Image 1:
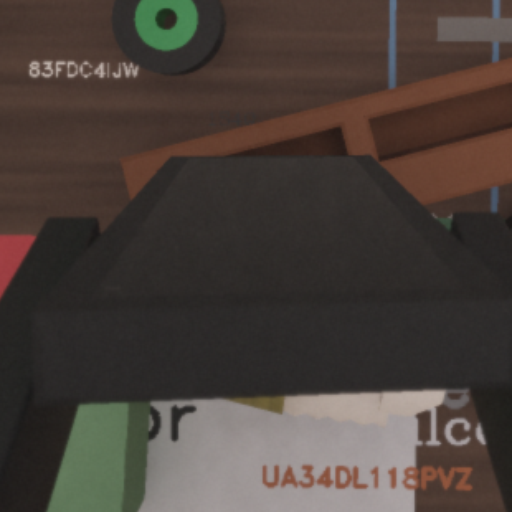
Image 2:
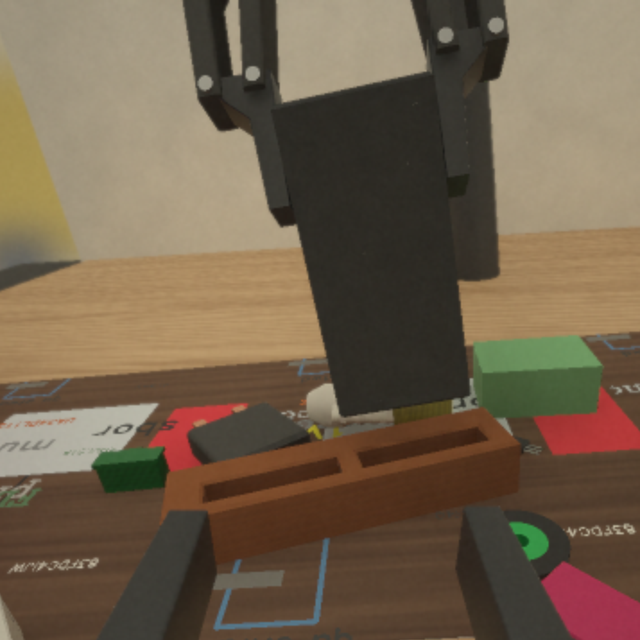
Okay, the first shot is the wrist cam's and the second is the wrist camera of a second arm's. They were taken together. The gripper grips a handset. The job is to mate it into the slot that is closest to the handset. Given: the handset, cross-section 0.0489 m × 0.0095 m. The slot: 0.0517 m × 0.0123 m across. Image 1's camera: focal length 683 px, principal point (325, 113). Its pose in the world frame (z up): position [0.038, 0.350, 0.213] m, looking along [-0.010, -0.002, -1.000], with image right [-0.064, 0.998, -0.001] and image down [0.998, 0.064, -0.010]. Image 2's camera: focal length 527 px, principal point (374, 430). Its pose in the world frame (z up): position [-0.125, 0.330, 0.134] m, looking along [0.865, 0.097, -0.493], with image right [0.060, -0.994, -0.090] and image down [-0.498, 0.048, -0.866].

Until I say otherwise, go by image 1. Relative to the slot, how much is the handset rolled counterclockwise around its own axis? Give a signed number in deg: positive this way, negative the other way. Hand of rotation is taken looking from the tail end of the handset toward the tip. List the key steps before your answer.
Across its tip, its midline runs from (177, 174) to (364, 172)
Matched to the slot, that would run from (181, 197) to (361, 150)
So it's rolled about 14° clockwise
Answer: -14

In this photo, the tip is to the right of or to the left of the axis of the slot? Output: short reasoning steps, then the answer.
Tip at (271, 173), slot at (255, 171)
Gap along the axis ≈ 18.8 mm
Pushed straight in, it lands at (277, 168)
Its miss has a component of 21.9 px right
Scale that way ≈ 3.63 px/mm
Offset = 21.9 / 3.63 = 6.0 mm
Answer: right

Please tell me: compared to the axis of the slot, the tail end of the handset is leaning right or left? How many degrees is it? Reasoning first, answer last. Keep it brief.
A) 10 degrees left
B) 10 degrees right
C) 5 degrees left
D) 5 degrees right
Tip at (271, 173)
50 mm back along its center line: (275, 224)
If it were straight, that would be at (249, 196)
The difference has a component of 25.9 px right
At about 5.72 px/mm, that's 25.9 / 5.72 = 4.5 mm
Its tail end leans asin(4.5 / 50) = 5° that way, so its tip points left
Answer: D

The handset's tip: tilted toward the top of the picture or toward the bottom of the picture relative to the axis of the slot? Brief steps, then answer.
Tip at (271, 173)
50 mm back along its center line: (275, 224)
If it were straight, that would be at (249, 196)
The difference has a component of 28.7 px toward the bottom of the picture
At about 5.73 px/mm, that's 28.7 / 5.73 = 5.0 mm
Its tail end leans asin(5.0 / 50) = 6° that way, so its tip points toward the top of the picture
Answer: up

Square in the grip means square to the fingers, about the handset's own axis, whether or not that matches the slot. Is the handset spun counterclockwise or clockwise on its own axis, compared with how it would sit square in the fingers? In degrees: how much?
0 degrees
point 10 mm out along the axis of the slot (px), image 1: (251, 173)
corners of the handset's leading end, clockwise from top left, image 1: (177, 161), (364, 159), (363, 185), (177, 188)
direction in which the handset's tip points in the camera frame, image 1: [-0.09, -0.09, 0.99]
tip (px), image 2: (404, 404)
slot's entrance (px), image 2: (422, 444)
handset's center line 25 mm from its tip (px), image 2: (393, 340)
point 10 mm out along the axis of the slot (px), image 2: (421, 422)
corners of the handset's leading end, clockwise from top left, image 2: (345, 410), (464, 391), (467, 397), (344, 417)
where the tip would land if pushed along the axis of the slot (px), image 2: (407, 446)

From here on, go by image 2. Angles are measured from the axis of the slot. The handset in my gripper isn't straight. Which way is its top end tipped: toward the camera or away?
Away from the camera.

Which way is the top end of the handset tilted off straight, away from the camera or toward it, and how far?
Away from the camera, 6 degrees

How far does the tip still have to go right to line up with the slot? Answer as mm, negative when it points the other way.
6.0

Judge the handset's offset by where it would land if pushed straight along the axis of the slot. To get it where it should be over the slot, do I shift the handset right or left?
right

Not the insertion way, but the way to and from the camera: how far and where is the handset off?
1.0 mm too close to the camera

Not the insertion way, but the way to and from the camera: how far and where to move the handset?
1.0 mm farther from the camera
